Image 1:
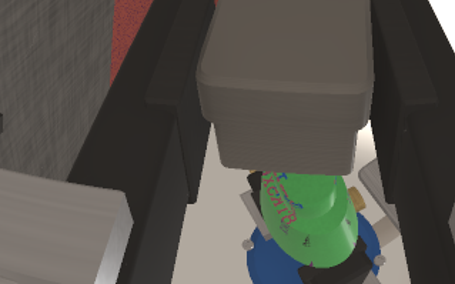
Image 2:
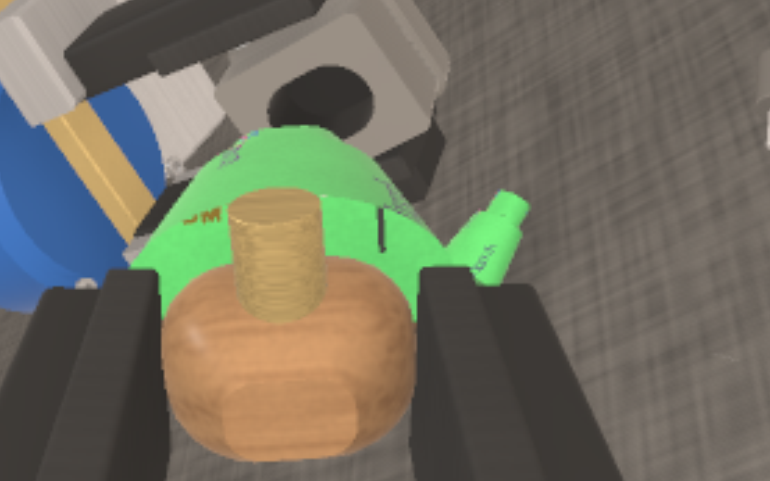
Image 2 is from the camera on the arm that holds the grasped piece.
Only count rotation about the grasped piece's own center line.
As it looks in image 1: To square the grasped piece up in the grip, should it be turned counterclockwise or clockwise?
counterclockwise
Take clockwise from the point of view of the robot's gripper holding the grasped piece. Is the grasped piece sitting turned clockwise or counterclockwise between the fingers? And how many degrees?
4 degrees counterclockwise
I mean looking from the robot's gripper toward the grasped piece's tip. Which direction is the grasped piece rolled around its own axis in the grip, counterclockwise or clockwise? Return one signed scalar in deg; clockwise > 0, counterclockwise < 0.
-4
